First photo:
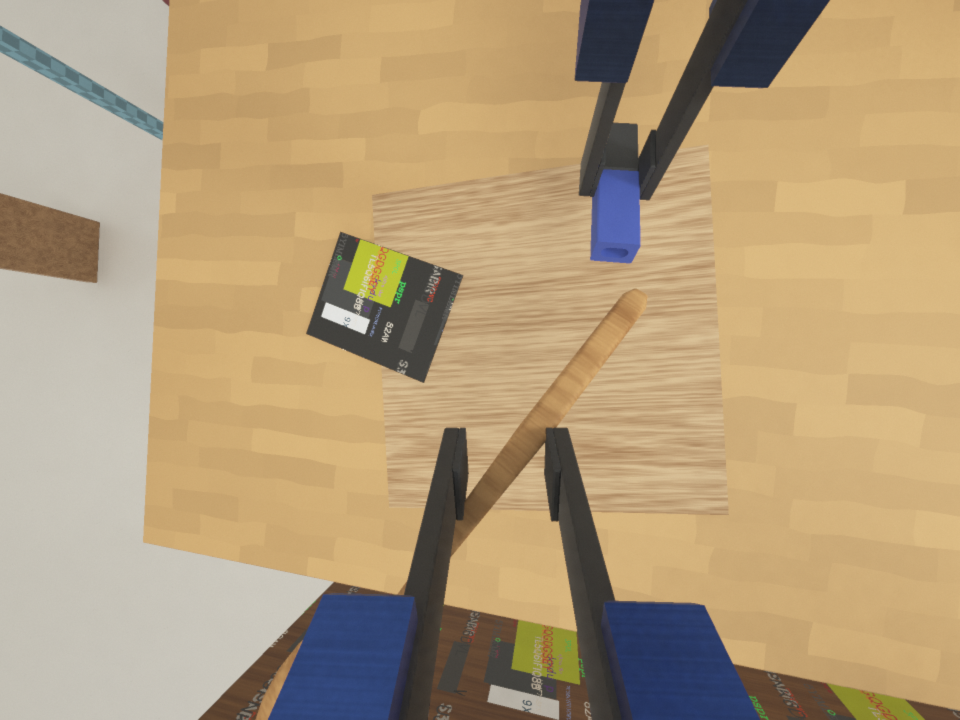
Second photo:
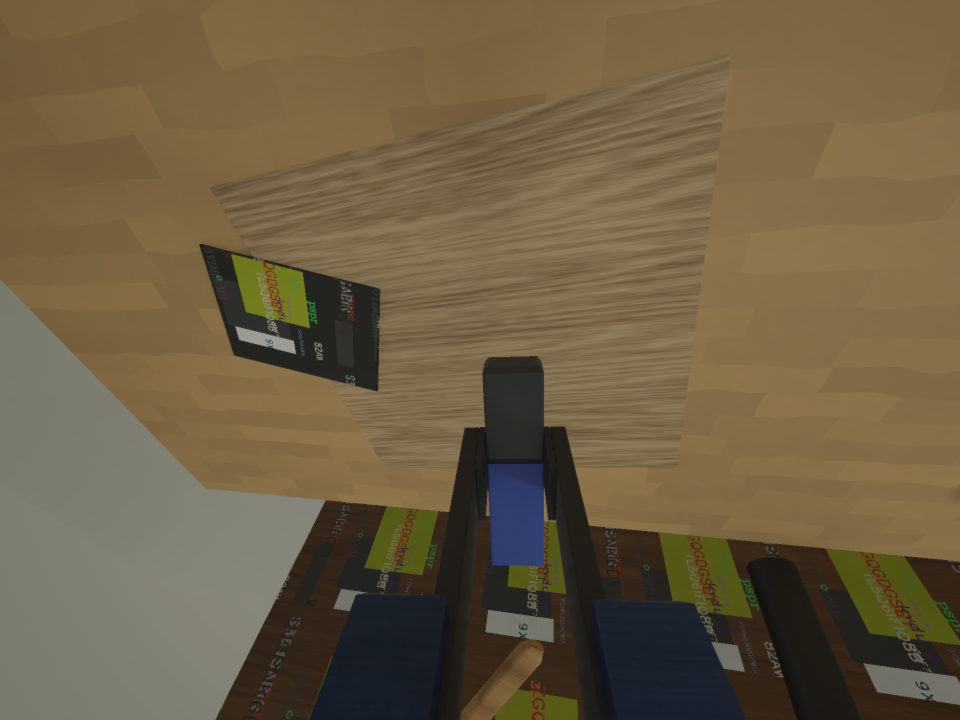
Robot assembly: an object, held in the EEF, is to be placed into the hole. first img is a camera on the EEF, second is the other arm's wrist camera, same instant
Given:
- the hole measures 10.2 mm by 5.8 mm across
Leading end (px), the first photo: (640,293)
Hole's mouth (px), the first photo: (614,252)
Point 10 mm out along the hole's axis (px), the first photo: (614,274)
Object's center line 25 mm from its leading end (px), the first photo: (598,347)
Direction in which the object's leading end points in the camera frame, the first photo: [0.63, -0.73, 0.26]
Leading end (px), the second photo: (536,645)
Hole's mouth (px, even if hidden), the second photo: (517,551)
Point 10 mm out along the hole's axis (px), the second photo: (518,575)
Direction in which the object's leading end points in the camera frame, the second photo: [0.49, -0.83, -0.28]
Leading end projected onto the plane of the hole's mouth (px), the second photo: (536,582)
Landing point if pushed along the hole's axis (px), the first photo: (638,233)
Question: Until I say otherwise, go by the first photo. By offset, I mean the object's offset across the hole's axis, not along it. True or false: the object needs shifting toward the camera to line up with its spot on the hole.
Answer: False
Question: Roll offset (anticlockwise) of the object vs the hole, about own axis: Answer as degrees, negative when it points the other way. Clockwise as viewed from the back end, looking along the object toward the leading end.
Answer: 1
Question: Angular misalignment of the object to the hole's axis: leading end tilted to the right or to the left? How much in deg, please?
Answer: Right, 30 deg
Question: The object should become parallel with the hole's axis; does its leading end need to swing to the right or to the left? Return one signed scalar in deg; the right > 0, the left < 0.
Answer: -30
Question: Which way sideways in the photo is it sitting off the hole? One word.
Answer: right
